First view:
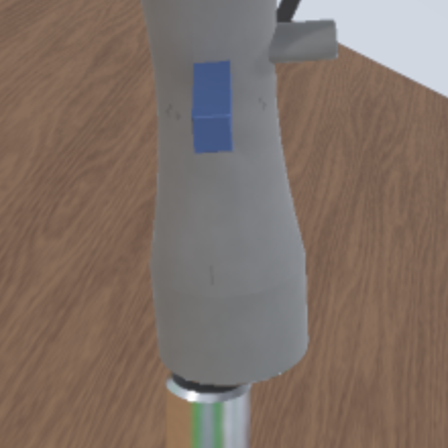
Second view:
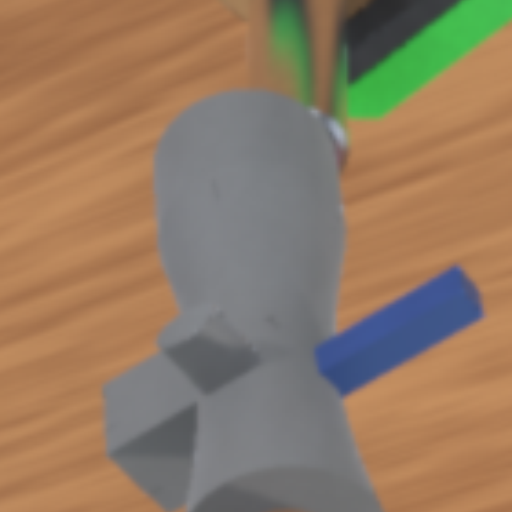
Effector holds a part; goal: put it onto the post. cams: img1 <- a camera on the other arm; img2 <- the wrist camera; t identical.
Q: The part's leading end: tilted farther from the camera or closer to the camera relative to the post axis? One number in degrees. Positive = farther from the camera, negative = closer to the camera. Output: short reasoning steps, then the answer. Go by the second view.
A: Leading end at x=244, y=164
30 mm back along its center line: x=277, y=472
If it were straight, that would be at x=236, y=455
The difference has a component of 18.3 px farther from the camera
At about 13.12 px/mm, that's 18.3 / 13.12 = 1.4 mm
Its back end leans asin(1.4 / 30) = 3° that way, so its leading end points closer to the camera
Answer: -3
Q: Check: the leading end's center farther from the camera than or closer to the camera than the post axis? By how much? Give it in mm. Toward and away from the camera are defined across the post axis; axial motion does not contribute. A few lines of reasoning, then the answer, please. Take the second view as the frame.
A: The second view: leading end at x=244, y=164, post at x=296, y=156
The first view: leading end at x=233, y=348, post at x=208, y=375
Let g be the gap along the axis, d the offset away from the second view's camera, and s the offset to the right in the second view
s ≈ -3.5 mm
In the second view it looks 0.5 mm out along the axis: 0.55 g + 0.84 d + 0.01 s = 0.5
In the first view it looks 2.2 mm out along the axis: 0.87 g + 0.28 d - 0.4 s = 2.2
Solving: g = 0.9 mm, d = 0.0 mm
Answer: 0.0 mm
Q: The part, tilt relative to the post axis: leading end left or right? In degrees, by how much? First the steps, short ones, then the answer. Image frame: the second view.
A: Leading end at x=244, y=164
30 mm back along its center line: x=277, y=472
If it were straight, that would be at x=236, y=455
The difference has a component of 40.4 px right
At about 16.96 px/mm, that's 40.4 / 16.96 = 2.4 mm
Its back end leans asin(2.4 / 30) = 5° that way, so its leading end points left
Answer: 5° left
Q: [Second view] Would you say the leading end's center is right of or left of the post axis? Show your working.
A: Leading end at x=244, y=164, post at x=296, y=156
Gap along the axis ≈ 1.0 mm
Pushed straight on, it lands at x=244, y=156
Its miss has a component of 52.2 px left
Scale that way ≈ 14.97 px/mm
Offset = 52.2 / 14.97 = 3.5 mm
Answer: Left
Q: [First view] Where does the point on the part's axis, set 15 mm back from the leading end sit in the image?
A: x=221, y=176
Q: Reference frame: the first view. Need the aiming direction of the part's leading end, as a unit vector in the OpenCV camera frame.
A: [0.08, 0.81, 0.58]
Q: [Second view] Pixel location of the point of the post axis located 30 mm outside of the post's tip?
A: x=296, y=444
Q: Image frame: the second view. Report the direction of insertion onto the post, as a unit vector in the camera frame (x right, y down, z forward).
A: [0.00, -0.74, 0.68]
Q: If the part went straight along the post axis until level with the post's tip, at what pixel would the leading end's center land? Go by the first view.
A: x=233, y=358
